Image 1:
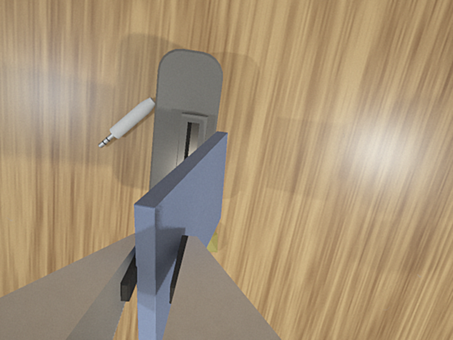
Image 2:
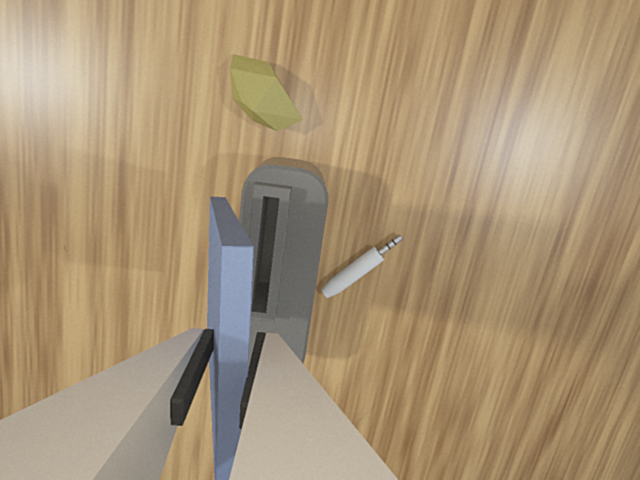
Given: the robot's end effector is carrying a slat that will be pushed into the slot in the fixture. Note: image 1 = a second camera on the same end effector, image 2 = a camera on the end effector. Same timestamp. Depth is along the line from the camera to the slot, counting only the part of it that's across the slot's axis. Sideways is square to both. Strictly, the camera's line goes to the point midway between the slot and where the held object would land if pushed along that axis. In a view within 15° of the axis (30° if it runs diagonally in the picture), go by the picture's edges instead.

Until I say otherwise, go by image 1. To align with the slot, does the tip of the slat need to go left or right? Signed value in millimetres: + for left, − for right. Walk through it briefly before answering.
Tip at (219, 176), slot at (188, 166)
Gap along the axis ≈ 12.2 mm
Pushed straight in, it lands at (219, 170)
Its miss has a component of 30.4 px right
Scale that way ≈ 1.8 px/mm
Offset = 30.4 / 1.8 = 16.9 mm
=> 16.9
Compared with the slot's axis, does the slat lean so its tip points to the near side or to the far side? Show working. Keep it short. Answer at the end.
Tip at (219, 176)
50 mm back along its center line: (188, 223)
If it were straight, that would be at (220, 216)
The difference has a component of 12.9 px to the far side
At about 2.51 px/mm, that's 12.9 / 2.51 = 5.1 mm
Its rear end leans asin(5.1 / 50) = 6° that way, so its tip points to the near side
=> Near side
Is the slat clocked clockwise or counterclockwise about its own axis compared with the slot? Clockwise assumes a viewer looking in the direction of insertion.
Counterclockwise
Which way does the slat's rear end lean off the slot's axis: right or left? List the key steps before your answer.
Tip at (219, 176)
50 mm back along its center line: (188, 223)
If it were straight, that would be at (220, 216)
The difference has a component of 30.7 px left
At about 2.74 px/mm, that's 30.7 / 2.74 = 11.2 mm
Its rear end leans asin(11.2 / 50) = 13° that way, so its tip points right
=> Left
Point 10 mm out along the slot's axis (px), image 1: (187, 171)
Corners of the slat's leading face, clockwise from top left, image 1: (217, 131), (228, 132), (220, 217), (211, 216)
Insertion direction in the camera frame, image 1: [-0.03, -0.28, 0.96]
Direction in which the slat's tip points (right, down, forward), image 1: [0.21, -0.34, 0.92]
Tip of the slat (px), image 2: (215, 261)
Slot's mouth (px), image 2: (264, 257)
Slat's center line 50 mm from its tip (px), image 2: (223, 308)
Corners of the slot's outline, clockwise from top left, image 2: (263, 195), (279, 198), (266, 313), (250, 311)
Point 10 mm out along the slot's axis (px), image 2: (262, 265)
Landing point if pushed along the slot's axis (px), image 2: (222, 251)
